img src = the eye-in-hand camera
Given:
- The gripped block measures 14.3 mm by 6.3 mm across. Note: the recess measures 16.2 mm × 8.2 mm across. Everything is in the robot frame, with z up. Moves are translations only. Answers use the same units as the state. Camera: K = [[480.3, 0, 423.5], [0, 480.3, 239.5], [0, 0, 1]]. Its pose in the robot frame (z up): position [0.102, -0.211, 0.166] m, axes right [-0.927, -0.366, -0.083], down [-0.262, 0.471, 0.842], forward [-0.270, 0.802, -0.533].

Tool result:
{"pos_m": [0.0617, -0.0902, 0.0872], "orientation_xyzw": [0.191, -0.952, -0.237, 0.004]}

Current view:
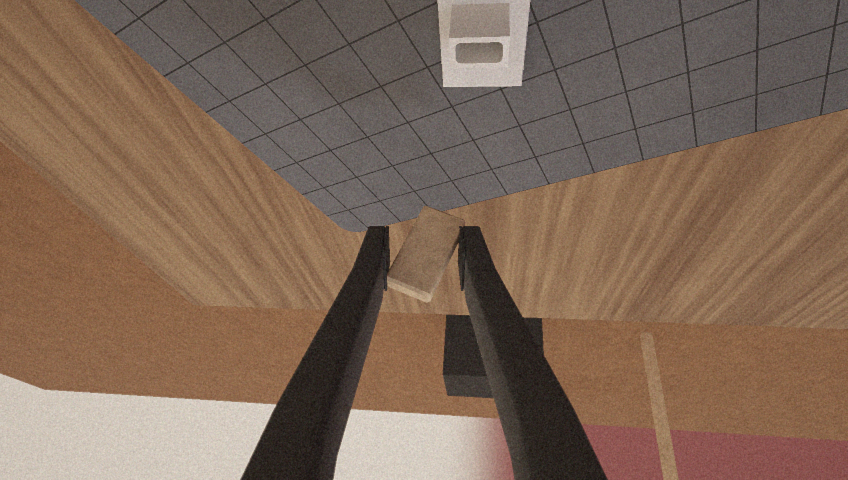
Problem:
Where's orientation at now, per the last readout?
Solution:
[0.191, -0.952, -0.237, 0.004]
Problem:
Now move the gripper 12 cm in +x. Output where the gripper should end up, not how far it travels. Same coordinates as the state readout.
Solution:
[0.1817, -0.0902, 0.0872]
